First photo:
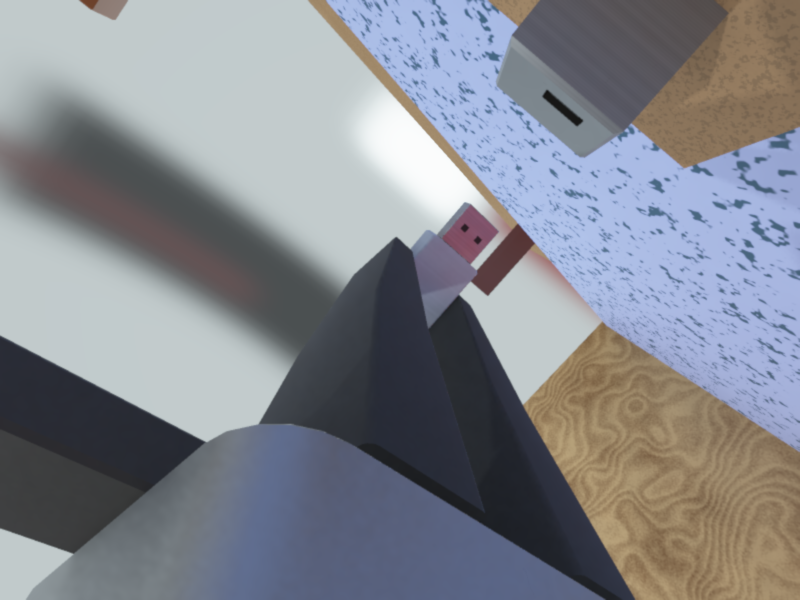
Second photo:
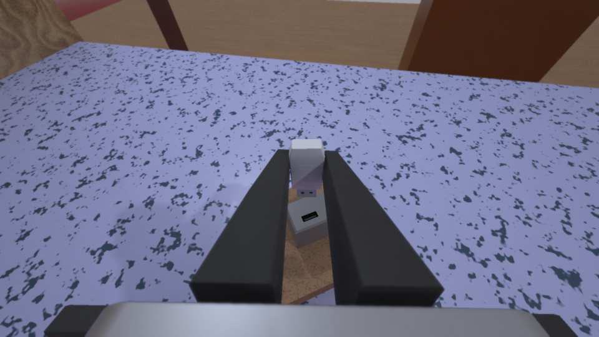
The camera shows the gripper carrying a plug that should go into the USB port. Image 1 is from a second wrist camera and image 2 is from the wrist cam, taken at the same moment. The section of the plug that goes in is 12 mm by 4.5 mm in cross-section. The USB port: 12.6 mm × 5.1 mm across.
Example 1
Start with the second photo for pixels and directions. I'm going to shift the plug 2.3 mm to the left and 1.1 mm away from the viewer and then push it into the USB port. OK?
Not yet. That move goes the wrong way. Roll the plug 23° anticlockwise, as seen from its back end. Shift the plug 2.3 mm to the right and 1.1 mm away from the viewer. Then push it straight in.
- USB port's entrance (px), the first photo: (562, 108)
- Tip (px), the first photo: (482, 216)
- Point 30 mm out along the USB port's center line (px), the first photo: (485, 198)
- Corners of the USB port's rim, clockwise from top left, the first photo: (546, 88), (584, 120), (577, 127), (541, 96)
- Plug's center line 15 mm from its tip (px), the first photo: (446, 258)
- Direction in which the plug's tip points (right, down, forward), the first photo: [0.64, -0.75, -0.13]
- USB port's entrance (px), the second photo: (309, 216)
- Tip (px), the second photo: (306, 194)
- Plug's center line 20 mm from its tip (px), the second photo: (306, 176)
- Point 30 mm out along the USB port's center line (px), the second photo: (310, 196)
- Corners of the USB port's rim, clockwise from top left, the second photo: (301, 216), (315, 210), (318, 216), (303, 222)
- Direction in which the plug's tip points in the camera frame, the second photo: [0.03, 0.62, 0.79]
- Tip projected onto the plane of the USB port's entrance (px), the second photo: (306, 217)
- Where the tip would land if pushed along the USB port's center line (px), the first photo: (569, 114)
